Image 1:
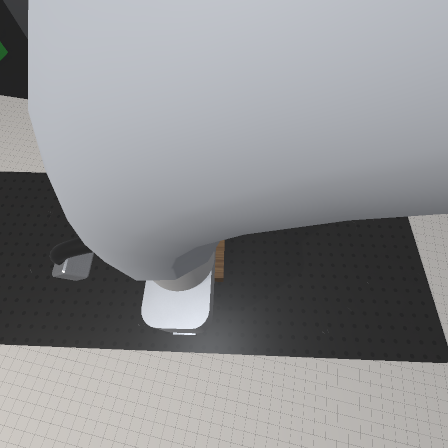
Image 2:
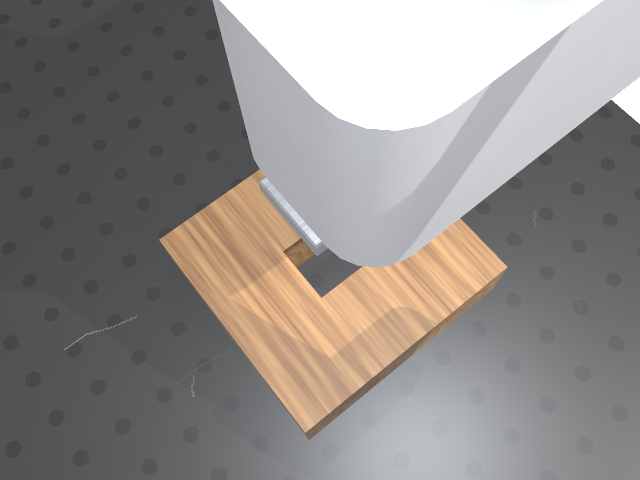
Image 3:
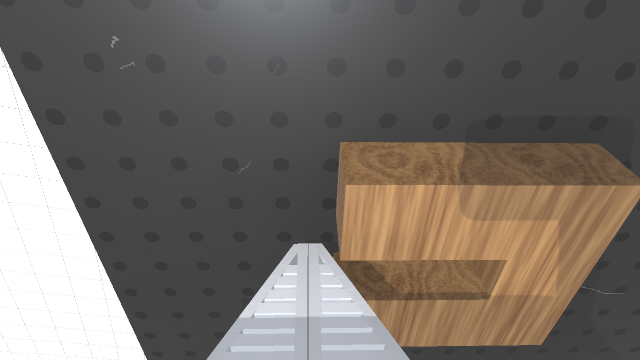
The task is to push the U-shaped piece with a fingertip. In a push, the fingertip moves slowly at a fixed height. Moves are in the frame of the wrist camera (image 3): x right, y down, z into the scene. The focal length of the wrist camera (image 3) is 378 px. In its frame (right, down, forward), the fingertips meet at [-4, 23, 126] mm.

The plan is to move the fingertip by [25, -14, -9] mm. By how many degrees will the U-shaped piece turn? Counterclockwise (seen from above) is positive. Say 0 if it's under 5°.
-13
